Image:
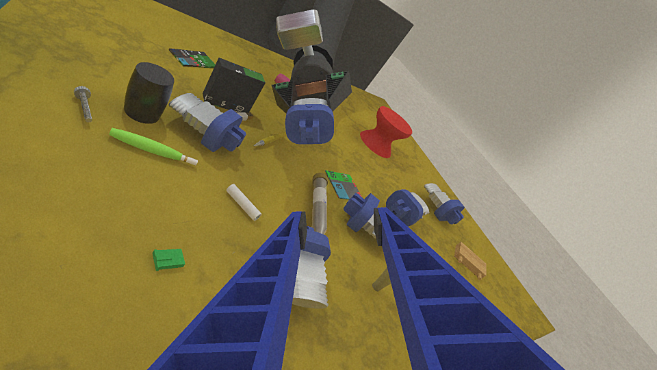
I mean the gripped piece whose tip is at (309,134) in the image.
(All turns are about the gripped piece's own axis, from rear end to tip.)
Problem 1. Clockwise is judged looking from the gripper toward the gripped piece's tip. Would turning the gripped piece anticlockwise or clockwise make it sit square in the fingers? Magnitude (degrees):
clockwise, 9 degrees
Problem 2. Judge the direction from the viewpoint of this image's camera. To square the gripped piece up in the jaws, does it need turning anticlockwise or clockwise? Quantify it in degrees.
anticlockwise, 9 degrees
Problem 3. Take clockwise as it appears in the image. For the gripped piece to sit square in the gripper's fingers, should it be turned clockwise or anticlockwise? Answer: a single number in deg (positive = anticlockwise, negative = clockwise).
+9
